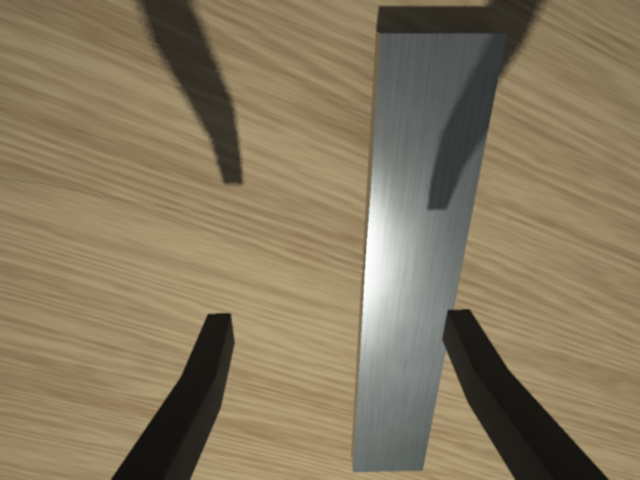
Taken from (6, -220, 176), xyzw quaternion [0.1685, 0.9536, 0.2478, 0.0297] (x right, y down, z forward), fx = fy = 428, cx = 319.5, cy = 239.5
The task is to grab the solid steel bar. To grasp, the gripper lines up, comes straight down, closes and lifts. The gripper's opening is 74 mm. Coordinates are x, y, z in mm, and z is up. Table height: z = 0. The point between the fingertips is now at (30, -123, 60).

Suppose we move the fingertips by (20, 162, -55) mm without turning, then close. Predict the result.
It swings in the fingers, since they grip too far from its center of mass.

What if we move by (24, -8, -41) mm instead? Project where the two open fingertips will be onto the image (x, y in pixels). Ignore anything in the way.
(189, 267) and (360, 265)

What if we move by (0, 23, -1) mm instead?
(260, 372) and (456, 368)

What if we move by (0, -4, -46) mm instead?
(244, 252) and (413, 249)

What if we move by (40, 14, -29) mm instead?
(173, 334) and (343, 331)

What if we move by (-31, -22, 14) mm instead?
(291, 276) and (547, 272)
